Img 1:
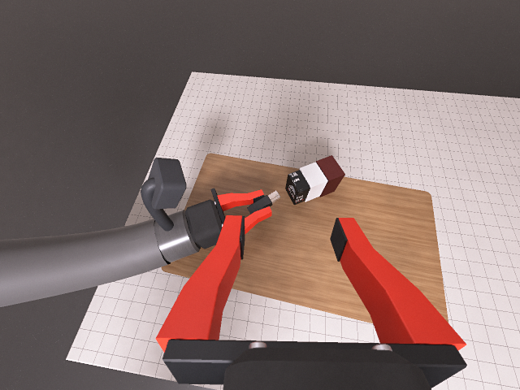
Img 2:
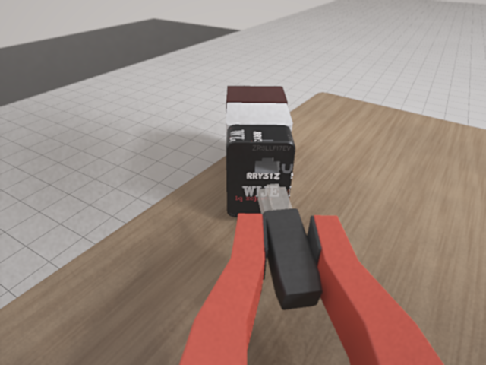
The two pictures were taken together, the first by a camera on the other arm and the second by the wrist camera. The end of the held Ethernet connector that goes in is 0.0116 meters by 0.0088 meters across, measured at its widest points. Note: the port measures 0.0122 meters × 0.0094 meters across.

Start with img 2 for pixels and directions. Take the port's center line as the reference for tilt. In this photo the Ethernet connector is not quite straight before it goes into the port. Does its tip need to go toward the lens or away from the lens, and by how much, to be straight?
Away from the lens, 10°

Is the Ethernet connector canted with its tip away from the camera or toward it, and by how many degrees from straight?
Tip toward the camera, 10°

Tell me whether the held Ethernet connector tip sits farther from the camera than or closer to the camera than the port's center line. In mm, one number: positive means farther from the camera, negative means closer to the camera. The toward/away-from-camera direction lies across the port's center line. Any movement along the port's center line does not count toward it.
-2.3

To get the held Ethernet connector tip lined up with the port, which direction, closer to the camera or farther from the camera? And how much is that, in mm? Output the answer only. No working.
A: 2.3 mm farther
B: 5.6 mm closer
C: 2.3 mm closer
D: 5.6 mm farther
A
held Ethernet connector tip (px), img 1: (278, 194)
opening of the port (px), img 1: (293, 189)
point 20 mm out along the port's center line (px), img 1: (280, 194)
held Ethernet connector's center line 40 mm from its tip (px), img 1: (255, 208)
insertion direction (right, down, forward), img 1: [0.92, -0.36, 0.16]
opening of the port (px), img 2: (267, 167)
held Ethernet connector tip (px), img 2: (271, 192)
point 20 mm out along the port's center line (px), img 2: (270, 191)
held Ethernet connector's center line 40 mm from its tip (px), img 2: (294, 274)
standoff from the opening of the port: 24.0 mm
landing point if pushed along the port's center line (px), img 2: (267, 163)
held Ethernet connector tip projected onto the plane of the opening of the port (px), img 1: (293, 188)
